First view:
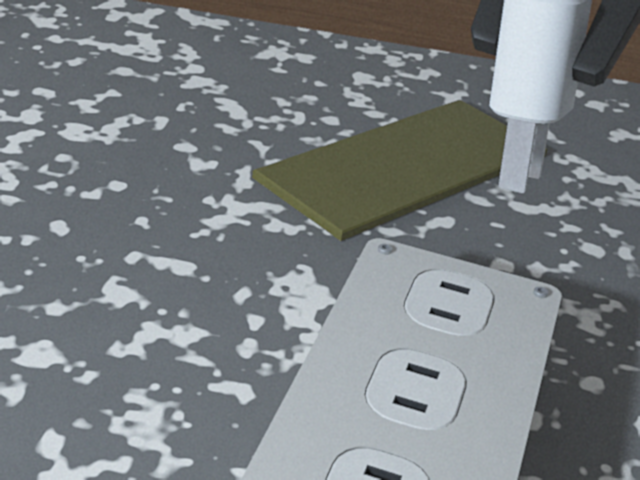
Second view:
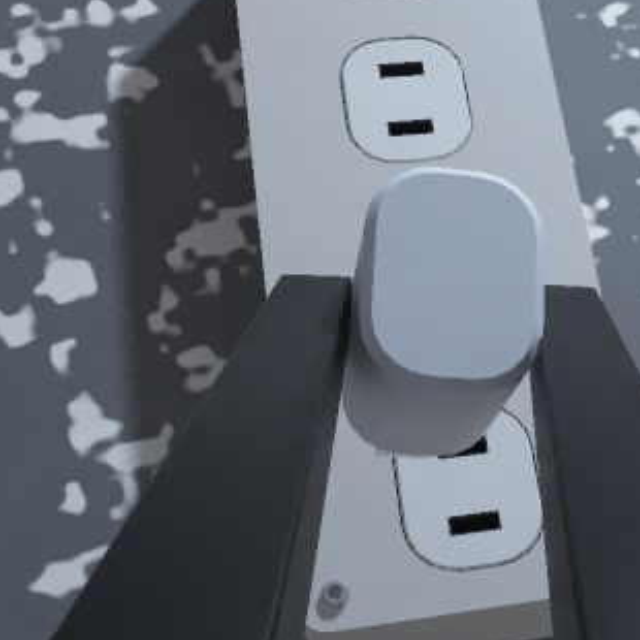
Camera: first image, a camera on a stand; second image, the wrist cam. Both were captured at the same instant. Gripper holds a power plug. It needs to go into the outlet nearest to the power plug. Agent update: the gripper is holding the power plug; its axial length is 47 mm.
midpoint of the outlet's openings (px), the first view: (449, 300)
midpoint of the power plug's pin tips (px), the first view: (519, 182)
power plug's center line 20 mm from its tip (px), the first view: (532, 103)
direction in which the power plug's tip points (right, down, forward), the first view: [-0.08, 0.92, 0.39]
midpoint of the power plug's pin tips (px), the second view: (403, 403)
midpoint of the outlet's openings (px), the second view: (468, 484)
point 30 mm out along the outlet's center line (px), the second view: (475, 404)
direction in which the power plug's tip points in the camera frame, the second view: [-0.25, 0.26, 0.93]
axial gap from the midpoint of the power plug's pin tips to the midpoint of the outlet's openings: 38 mm
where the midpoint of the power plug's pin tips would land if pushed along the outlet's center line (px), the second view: (406, 506)
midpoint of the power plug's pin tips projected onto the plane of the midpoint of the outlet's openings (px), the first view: (488, 306)
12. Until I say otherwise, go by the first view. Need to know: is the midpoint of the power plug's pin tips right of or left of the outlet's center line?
right
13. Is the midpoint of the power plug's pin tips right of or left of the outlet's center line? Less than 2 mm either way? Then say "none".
right
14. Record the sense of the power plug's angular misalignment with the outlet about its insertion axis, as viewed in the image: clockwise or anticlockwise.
clockwise
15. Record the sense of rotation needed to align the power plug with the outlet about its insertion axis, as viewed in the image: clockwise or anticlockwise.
anticlockwise
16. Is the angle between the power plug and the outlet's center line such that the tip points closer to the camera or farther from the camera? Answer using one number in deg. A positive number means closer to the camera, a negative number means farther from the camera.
11
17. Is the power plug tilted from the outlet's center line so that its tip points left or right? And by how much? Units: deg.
5 degrees right
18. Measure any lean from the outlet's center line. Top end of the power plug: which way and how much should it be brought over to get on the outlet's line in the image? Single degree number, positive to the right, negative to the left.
5°
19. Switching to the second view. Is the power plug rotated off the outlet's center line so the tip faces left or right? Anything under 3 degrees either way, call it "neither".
left
